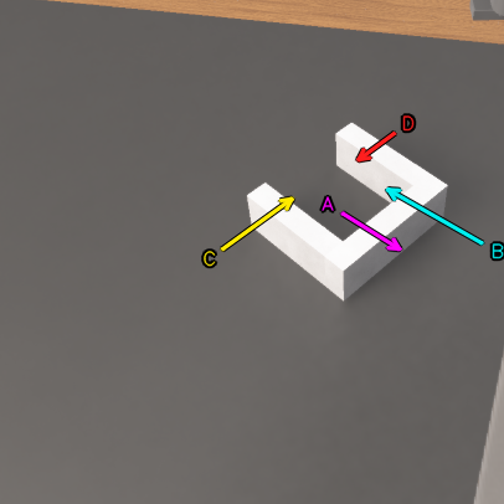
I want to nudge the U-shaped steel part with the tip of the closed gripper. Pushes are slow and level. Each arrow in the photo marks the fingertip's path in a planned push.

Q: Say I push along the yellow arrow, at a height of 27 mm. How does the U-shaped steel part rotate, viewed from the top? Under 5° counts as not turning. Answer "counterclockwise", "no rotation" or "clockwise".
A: clockwise
